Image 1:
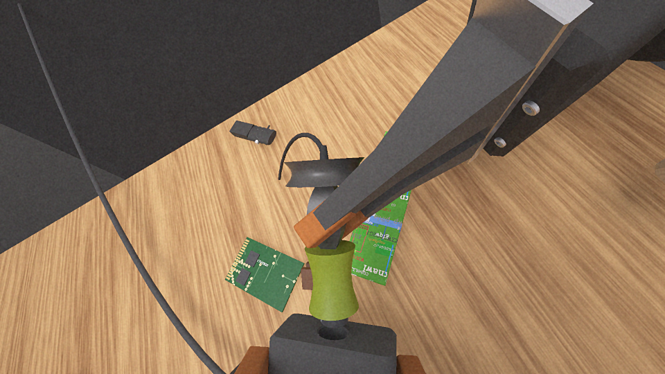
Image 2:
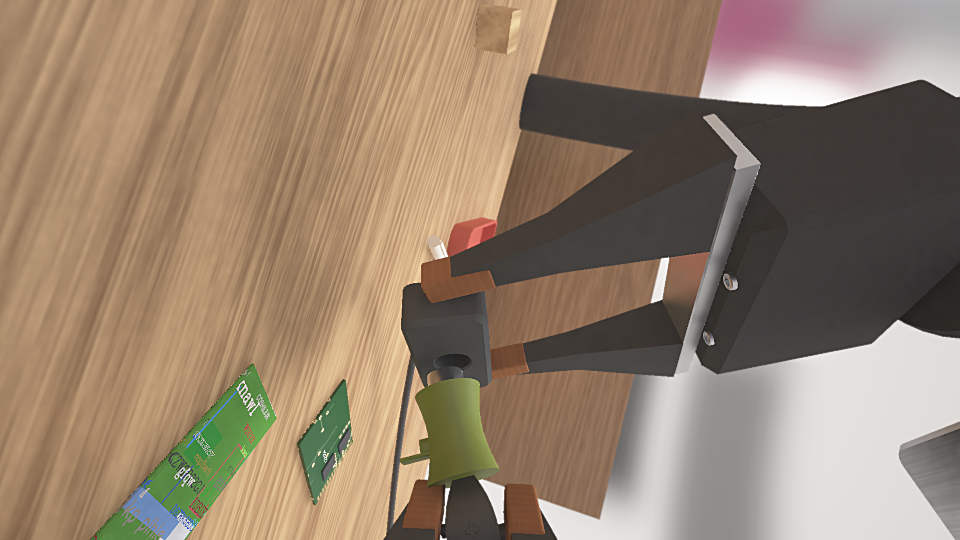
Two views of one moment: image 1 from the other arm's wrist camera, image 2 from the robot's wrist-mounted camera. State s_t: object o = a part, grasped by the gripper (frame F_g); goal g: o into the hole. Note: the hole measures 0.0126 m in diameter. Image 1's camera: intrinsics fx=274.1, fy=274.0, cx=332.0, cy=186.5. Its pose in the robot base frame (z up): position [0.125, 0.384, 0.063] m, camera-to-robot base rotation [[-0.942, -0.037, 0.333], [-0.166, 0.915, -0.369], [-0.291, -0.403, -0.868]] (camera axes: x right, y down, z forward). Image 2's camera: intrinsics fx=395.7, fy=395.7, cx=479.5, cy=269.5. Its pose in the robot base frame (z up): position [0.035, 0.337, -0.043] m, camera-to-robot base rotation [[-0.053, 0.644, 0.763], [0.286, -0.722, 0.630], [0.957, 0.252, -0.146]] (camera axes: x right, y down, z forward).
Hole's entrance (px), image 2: (452, 363)
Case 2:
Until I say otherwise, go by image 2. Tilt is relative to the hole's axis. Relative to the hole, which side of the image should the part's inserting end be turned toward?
Right
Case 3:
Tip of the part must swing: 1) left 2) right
2
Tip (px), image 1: (334, 320)
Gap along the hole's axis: 4 mm
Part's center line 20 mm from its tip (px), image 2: (455, 433)
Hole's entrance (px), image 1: (332, 331)
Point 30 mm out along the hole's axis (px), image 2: (456, 454)
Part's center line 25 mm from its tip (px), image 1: (331, 265)
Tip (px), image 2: (444, 373)
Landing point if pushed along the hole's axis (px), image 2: (444, 364)
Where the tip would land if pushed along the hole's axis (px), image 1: (334, 328)
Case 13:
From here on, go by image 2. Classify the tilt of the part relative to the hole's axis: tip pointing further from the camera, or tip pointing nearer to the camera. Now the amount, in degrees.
4° nearer
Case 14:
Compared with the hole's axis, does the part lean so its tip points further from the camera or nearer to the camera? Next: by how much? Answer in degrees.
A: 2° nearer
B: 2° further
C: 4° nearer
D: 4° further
C
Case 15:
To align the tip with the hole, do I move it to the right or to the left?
Right
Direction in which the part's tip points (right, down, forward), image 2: [-0.23, -0.79, 0.57]
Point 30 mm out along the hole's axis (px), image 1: (336, 261)
